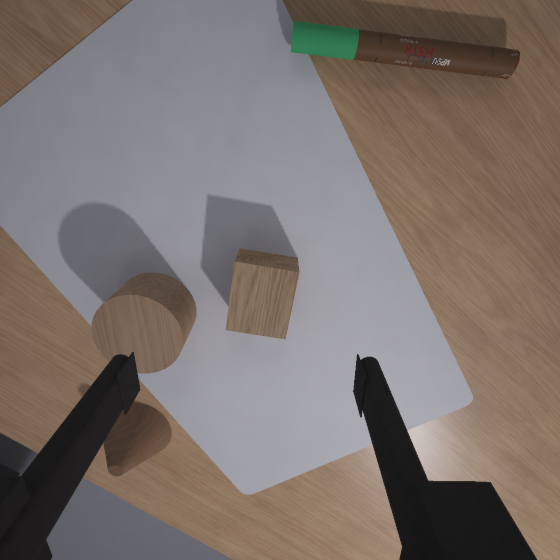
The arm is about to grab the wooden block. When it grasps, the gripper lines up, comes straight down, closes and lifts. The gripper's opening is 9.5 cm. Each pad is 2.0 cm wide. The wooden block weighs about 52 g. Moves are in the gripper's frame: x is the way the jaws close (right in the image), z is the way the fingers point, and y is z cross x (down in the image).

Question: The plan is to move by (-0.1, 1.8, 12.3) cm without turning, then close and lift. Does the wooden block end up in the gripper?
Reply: Yes

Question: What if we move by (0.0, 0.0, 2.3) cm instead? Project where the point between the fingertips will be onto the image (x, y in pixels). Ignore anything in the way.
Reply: (250, 343)

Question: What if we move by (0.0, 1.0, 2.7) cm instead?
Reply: (251, 354)
